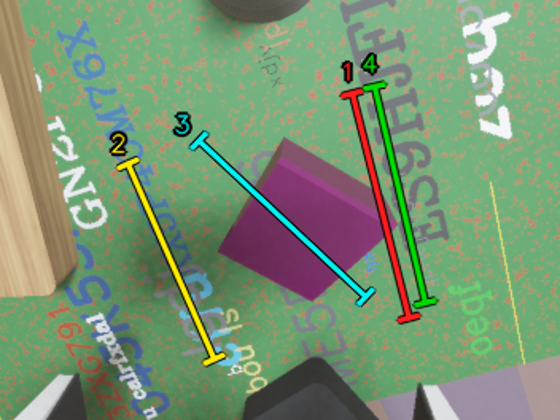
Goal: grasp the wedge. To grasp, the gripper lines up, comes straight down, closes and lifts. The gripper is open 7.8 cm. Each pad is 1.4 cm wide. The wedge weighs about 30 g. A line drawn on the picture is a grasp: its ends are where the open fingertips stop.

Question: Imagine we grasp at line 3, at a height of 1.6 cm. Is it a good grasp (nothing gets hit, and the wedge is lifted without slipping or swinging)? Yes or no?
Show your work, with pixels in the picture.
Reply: Open fingertips: [199, 140] and [365, 296]
Way in: clear.
The fingers overlap it by 0.8 cm from their tips.
Width at the pads: 4.2 cm
Once gripped, the pads press on it about 20° from head-on.
Weight: about 30 g
Center of mass: [308, 217], 0.6 cm horizontally from the middle of where it's gripped
The pads can hold that.
Answer: Yes
